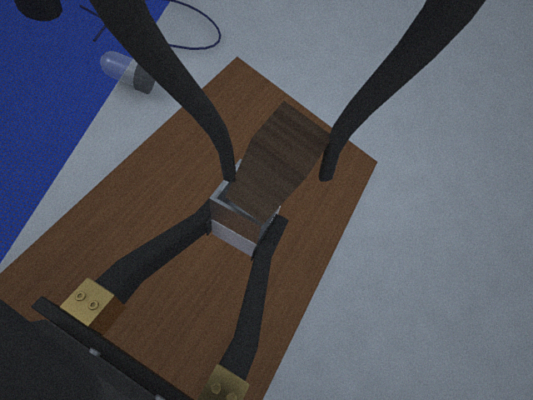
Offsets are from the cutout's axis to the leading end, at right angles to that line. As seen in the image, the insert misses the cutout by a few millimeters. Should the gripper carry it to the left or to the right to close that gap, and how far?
To the left, 3.6 mm
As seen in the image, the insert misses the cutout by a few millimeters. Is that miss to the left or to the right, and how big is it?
To the right, 3.6 mm
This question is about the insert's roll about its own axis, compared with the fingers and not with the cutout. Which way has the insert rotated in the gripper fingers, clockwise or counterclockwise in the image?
Clockwise
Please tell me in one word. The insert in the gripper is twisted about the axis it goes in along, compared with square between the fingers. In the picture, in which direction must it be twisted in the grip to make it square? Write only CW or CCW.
CCW
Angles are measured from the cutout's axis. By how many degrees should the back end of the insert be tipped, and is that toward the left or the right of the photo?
11°, toward the left.
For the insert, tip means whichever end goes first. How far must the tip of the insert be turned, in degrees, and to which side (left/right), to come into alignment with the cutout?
11 degrees, right
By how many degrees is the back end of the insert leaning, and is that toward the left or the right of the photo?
11°, toward the right.
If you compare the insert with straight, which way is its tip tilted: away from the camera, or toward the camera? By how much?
Away from the camera, 5 degrees
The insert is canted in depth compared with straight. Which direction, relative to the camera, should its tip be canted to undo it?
Toward the camera
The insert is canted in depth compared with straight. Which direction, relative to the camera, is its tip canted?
Away from the camera
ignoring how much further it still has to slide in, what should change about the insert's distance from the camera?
make it farther
